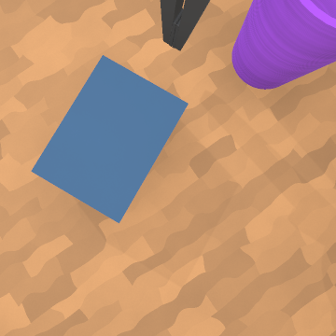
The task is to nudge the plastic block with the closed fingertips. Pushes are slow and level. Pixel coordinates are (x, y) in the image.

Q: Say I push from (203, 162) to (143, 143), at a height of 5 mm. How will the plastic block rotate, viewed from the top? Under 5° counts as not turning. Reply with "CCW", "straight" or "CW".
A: CCW
